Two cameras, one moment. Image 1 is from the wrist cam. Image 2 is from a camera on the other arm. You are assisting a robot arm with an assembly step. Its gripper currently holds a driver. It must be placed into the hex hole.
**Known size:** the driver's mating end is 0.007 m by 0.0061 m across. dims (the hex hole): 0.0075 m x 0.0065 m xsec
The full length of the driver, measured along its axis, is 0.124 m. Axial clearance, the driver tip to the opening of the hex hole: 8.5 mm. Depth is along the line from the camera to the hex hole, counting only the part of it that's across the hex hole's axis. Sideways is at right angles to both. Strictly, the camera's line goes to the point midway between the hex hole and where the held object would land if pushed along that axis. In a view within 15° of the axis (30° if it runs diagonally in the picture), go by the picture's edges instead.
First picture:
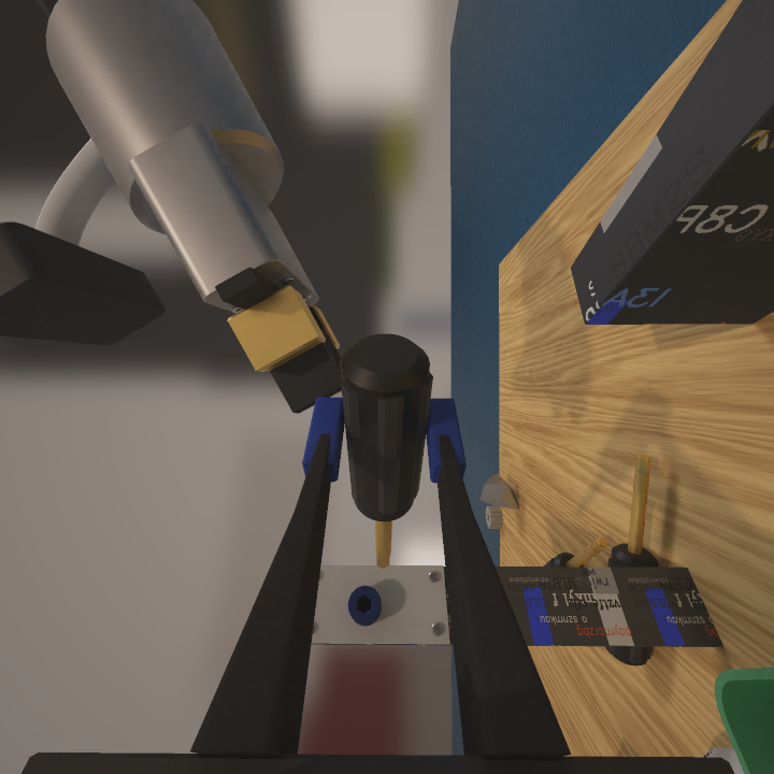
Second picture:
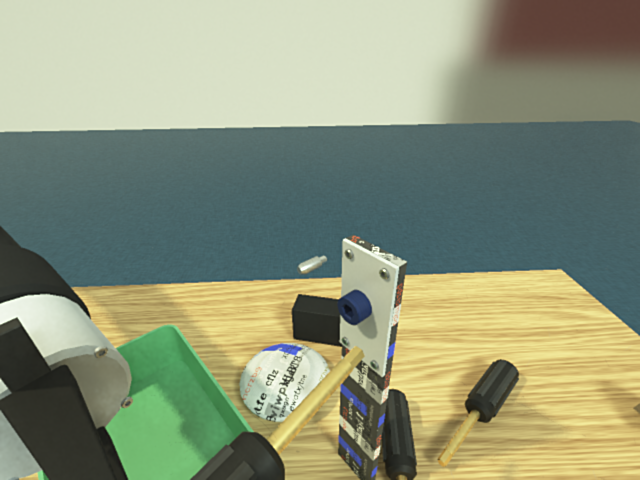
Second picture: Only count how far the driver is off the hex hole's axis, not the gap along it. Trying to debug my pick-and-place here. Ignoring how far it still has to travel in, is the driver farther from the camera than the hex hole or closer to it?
Closer

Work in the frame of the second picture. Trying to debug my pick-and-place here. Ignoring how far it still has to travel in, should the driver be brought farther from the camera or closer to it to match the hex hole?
Farther

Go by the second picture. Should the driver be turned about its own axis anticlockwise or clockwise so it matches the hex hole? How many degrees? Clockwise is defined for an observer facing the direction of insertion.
0 degrees

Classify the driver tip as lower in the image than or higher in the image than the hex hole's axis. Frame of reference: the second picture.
Lower

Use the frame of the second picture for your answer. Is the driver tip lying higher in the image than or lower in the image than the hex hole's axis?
Lower

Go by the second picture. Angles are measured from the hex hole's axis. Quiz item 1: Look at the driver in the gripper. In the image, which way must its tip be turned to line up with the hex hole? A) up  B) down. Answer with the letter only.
B

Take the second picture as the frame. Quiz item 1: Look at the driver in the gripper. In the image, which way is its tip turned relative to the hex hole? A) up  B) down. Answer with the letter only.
A

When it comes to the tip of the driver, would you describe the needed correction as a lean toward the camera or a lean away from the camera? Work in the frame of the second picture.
Toward

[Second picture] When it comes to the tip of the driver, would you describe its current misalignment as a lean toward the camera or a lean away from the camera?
Away
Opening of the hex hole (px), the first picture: (364,604)
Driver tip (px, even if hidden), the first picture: (383,561)
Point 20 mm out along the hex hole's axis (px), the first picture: (361,596)
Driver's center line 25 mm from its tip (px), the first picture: (383,537)
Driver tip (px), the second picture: (359,351)
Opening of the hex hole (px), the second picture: (347,311)
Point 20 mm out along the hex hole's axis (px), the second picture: (317,330)
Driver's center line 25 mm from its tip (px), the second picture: (325,388)
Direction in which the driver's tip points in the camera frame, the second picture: [0.64, -0.40, 0.65]
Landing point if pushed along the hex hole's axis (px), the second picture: (371,342)
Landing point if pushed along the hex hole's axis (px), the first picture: (383,566)

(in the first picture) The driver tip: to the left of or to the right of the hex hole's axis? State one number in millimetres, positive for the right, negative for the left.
+8.7

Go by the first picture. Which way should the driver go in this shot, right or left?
It should go left.
